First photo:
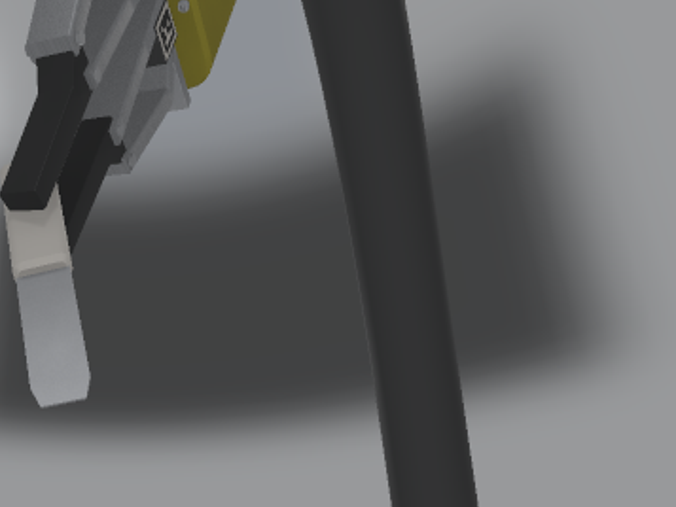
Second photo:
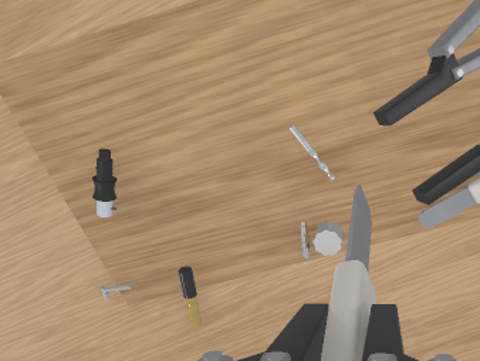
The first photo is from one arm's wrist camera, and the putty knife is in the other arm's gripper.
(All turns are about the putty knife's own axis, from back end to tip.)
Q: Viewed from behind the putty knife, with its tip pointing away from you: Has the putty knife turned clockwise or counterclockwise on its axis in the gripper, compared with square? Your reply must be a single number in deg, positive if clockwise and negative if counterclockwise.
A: -16.3
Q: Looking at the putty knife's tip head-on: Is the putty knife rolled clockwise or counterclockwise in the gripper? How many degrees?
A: Clockwise, 16.3°
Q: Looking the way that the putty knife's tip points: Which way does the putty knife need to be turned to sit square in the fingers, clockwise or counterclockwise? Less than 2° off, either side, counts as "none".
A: Clockwise
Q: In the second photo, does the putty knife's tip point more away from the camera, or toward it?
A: Away
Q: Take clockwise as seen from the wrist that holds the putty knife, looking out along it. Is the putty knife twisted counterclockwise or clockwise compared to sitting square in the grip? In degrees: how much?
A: Counterclockwise, 16.3°
